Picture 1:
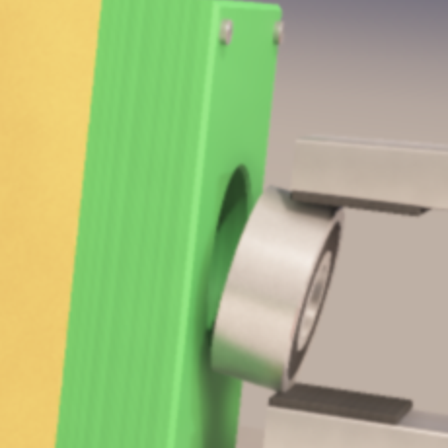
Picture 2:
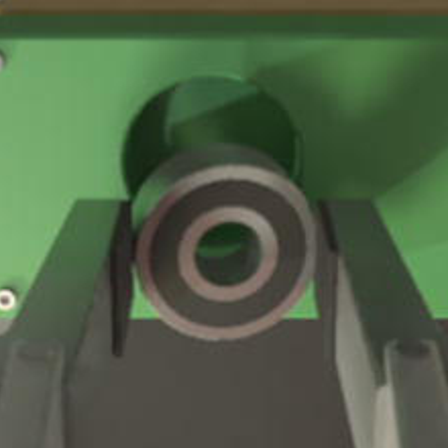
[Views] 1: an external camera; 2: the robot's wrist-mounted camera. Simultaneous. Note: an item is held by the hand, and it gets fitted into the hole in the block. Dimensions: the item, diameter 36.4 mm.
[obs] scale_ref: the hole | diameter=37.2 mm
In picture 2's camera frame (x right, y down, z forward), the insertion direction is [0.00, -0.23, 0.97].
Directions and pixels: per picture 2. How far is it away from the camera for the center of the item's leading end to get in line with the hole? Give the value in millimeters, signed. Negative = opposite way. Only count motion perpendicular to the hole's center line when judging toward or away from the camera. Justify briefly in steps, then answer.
Picture 2: leading end at (216, 226), hole at (212, 162)
Picture 1: leading end at (243, 278), hole at (230, 263)
Let g be the gap along the axis, d the offset away from picture 2's camera, and s the offset to the right in picture 2
s ≈ 1.3 mm
In picture 2 it looks 13.2 mm out along the axis: 0.33 g + 0.94 d - 0.01 s = 13.2
In picture 1 it looks 2.8 mm out along the axis: 0.98 g - 0.19 d + 0.02 s = 2.8
Solving: g = 5.2 mm, d = 12.2 mm
Answer: -12.2

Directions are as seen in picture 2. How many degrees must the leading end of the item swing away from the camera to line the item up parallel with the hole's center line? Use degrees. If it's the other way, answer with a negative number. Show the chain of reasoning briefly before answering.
Leading end at (216, 226)
10 mm back along its center line: (225, 246)
If it were straight, that would be at (216, 247)
The difference has a component of 0.6 px towards the camera
At about 4.71 px/mm, that's 0.6 / 4.71 = 0.1 mm
Its rear end leans asin(0.1 / 10) = 1° that way, so its leading end points away from the camera
Answer: -1

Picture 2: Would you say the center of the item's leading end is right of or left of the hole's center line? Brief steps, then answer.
Leading end at (216, 226), hole at (212, 162)
Gap along the axis ≈ 5.1 mm
Pushed straight in, it lands at (217, 217)
Its miss has a component of 6.3 px right
Scale that way ≈ 4.73 px/mm
Offset = 6.3 / 4.73 = 1.3 mm
Answer: right
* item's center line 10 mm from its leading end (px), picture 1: (294, 294)
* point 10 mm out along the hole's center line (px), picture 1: (281, 270)
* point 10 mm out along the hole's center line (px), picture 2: (211, 179)
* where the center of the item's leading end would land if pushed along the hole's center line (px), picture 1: (216, 274)
